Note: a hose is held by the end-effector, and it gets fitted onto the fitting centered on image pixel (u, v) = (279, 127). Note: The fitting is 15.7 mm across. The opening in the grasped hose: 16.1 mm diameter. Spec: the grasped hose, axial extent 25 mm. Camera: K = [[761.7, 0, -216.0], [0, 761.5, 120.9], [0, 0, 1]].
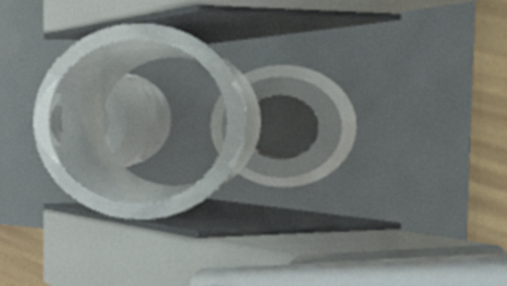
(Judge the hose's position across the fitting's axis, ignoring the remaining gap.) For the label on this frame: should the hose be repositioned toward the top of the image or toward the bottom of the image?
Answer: Bottom
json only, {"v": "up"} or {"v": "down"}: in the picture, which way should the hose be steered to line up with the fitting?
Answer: {"v": "down"}
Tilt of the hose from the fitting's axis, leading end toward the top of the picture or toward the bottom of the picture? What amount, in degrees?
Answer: down, 1°
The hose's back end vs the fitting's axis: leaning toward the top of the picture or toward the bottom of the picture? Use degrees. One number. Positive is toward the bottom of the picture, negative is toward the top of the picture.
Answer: -1
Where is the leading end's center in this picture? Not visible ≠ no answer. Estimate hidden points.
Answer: [170, 121]
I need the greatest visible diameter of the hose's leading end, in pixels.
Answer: 170 px
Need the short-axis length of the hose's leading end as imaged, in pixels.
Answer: 152 px
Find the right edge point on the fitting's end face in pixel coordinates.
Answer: [342, 128]
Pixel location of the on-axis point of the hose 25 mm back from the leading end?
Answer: [133, 121]
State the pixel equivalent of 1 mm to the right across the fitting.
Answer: 9.9
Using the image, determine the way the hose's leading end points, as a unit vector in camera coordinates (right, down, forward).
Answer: [0.57, 0.00, 0.82]
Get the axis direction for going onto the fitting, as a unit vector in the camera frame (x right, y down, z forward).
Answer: [0.56, -0.01, 0.83]
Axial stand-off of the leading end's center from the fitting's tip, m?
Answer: Unclear when looking along the axis: probably 0.0000 to 0.0080 m. A look from the side would help.
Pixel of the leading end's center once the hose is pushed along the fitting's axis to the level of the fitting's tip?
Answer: [174, 120]
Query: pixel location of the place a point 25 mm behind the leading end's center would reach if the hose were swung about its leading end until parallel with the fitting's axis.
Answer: [136, 125]
